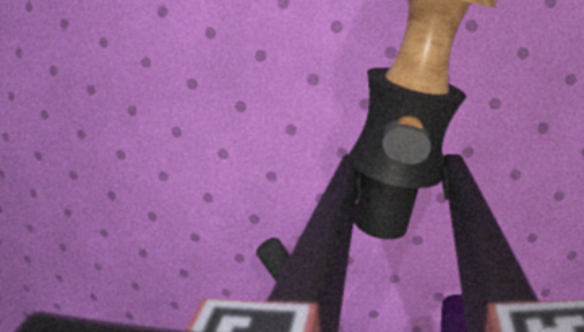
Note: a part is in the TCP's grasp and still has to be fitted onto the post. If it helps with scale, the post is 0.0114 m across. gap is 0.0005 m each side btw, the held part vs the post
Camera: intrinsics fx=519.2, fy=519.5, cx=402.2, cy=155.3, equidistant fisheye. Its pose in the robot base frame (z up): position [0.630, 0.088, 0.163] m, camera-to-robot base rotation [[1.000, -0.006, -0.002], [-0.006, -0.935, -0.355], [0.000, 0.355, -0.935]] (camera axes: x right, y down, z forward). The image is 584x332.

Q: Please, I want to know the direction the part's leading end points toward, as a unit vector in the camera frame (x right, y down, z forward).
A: [-0.24, 0.91, 0.35]

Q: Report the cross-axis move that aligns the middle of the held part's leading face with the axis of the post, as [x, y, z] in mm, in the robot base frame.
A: [25.4, -0.2, 0.2]

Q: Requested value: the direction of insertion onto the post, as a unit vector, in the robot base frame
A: [-0.01, -1.00, 0.00]

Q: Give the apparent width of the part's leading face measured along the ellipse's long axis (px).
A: 55 px

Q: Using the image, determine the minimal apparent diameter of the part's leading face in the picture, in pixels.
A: 26 px

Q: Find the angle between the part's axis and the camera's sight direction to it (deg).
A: 61.3°

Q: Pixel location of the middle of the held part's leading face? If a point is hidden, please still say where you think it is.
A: (380, 225)

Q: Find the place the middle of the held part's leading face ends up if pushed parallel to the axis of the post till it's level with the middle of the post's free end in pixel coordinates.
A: (382, 304)

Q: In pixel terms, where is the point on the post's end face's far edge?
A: (457, 294)

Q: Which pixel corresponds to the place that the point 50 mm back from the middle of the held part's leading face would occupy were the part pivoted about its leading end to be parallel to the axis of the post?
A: (377, 61)

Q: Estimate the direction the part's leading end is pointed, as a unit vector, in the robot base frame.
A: [-0.24, -0.97, -0.01]

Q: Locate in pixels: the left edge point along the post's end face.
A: (441, 303)

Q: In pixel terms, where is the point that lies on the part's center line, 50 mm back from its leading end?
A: (421, 66)

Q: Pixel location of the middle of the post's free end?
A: (458, 303)

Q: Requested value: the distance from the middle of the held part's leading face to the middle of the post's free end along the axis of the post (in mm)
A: 30.0 mm
